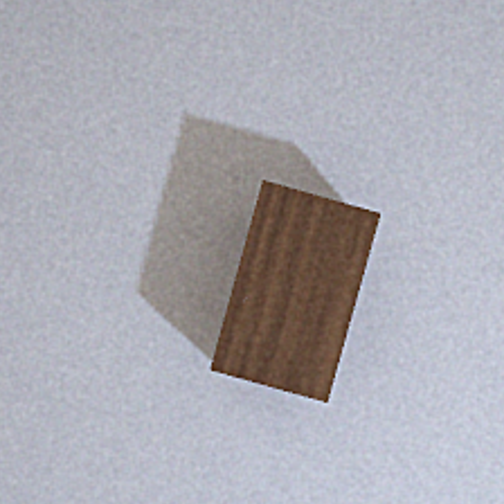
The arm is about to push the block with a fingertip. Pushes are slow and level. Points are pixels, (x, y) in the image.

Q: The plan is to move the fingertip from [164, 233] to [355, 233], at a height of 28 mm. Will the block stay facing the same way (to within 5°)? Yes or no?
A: No
